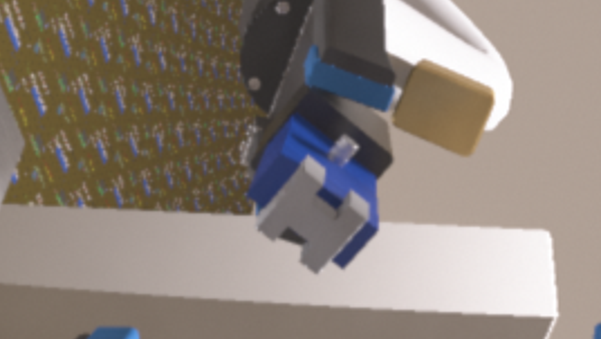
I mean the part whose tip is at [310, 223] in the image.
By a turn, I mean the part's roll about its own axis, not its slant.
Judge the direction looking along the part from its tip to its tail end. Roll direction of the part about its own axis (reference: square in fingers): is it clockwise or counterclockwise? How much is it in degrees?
Clockwise, 18 degrees
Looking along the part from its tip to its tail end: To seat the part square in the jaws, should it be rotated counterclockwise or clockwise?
Counterclockwise
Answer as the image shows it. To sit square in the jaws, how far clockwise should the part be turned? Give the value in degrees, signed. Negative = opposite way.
-18
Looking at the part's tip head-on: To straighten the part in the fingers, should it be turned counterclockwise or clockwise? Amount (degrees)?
Counterclockwise, 18 degrees
